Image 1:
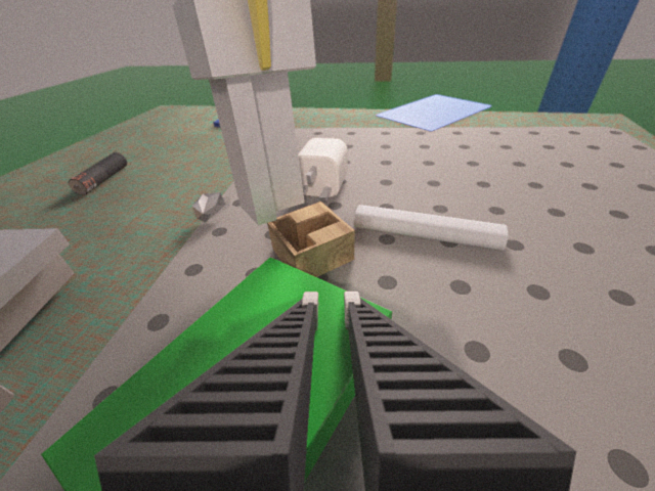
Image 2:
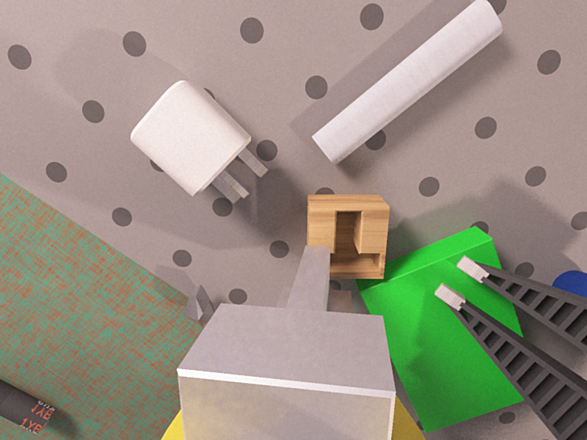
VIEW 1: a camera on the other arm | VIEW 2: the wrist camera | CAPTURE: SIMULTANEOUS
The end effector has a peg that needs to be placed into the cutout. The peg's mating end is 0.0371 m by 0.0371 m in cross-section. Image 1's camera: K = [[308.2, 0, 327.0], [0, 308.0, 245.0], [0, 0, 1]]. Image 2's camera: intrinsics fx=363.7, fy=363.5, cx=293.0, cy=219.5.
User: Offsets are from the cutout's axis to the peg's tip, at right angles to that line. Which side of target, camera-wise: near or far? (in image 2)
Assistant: Far.

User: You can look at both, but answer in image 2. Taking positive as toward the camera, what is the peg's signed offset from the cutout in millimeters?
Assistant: -10.4 mm

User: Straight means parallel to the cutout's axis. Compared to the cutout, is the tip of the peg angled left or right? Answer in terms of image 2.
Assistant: Right.

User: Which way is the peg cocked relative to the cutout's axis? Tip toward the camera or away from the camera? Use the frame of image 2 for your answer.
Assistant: away

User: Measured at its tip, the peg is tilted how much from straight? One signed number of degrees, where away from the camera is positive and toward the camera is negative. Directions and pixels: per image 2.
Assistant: +4.7°

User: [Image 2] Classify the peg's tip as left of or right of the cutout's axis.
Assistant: left

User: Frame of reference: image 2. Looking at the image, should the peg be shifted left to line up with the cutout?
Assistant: No

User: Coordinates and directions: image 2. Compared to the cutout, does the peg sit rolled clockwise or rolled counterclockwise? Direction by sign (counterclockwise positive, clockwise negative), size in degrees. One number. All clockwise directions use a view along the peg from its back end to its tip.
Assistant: 0.0

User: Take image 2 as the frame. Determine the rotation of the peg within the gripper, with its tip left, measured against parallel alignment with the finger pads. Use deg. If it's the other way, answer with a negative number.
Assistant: -8.2
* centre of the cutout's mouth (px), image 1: [309, 225]
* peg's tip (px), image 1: [275, 207]
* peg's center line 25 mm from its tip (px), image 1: [268, 170]
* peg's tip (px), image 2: [317, 277]
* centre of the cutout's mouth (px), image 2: [347, 244]
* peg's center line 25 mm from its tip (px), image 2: [313, 300]
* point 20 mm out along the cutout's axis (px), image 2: [353, 259]
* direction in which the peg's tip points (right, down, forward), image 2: [0.14, -0.28, 0.95]
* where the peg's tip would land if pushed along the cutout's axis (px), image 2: [316, 268]
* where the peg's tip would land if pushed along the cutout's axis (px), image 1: [277, 220]
